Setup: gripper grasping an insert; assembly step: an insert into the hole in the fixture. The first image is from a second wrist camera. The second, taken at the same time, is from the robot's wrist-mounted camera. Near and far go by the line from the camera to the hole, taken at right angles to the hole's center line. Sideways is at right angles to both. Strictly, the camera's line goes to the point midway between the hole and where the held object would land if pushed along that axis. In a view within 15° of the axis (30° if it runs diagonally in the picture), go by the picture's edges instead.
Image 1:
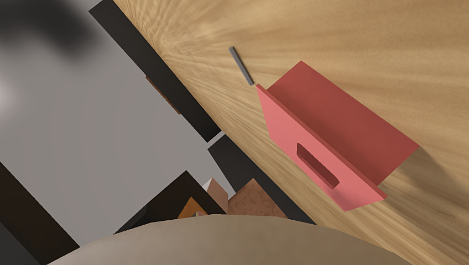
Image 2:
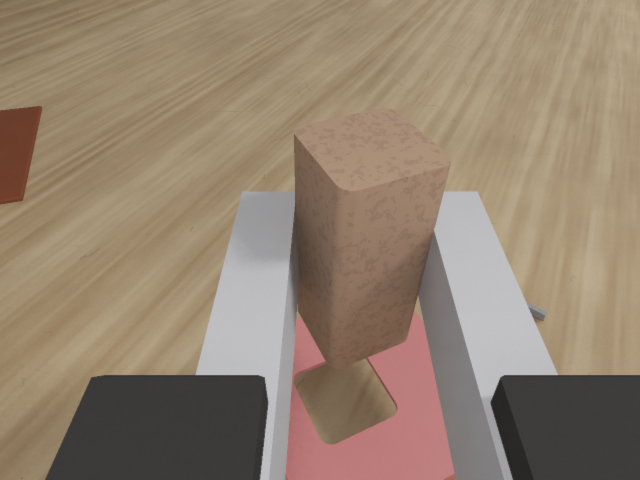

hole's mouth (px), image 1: [315, 166]
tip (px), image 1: [271, 198]
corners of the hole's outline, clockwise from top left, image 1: [297, 140], [340, 181], [332, 190], [296, 155]
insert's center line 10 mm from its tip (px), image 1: [255, 213]
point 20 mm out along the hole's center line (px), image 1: [283, 196]
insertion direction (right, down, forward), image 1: [0.76, -0.65, 0.07]
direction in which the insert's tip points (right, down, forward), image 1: [0.76, -0.65, 0.07]
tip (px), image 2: [351, 321]
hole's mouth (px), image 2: [344, 393]
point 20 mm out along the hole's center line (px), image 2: [348, 353]
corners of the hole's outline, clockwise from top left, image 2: [289, 375], [360, 346], [402, 412], [325, 449]
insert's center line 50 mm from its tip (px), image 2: [369, 153]
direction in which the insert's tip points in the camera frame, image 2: [-0.03, 0.73, 0.69]
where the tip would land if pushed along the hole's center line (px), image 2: [345, 373]
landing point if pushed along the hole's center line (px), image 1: [309, 164]

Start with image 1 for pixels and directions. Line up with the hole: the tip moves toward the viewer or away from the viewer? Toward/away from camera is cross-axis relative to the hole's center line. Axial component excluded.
toward

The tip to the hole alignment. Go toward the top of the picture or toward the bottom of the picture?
down

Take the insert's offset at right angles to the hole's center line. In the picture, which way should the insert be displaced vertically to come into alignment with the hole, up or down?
Down

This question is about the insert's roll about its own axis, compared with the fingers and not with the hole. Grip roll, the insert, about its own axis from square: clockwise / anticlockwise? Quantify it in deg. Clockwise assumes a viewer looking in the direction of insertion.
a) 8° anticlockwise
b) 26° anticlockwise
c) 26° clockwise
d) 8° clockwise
b

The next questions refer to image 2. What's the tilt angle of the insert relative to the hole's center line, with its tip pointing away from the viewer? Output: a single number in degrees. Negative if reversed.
0
